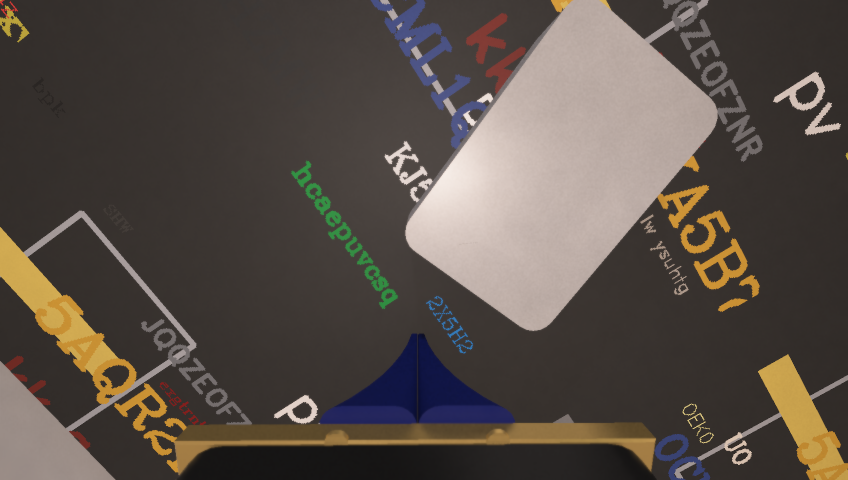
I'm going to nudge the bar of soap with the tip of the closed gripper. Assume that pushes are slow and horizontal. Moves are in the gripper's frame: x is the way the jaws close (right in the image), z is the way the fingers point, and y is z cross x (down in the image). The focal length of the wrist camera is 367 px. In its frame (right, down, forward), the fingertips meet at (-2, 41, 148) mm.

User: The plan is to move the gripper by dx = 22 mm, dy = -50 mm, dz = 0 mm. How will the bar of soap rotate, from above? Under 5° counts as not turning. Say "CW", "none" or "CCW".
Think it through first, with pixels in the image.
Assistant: The push goes from (417, 340) to (477, 218).
In the image, it goes mostly up.
The center of mass is at (543, 176). Projected to the push's height, it's at (535, 176).
The push's line passes left of the center of mass.
Pushing up, left of the center of mass, turns it clockwise.
Answer: CW
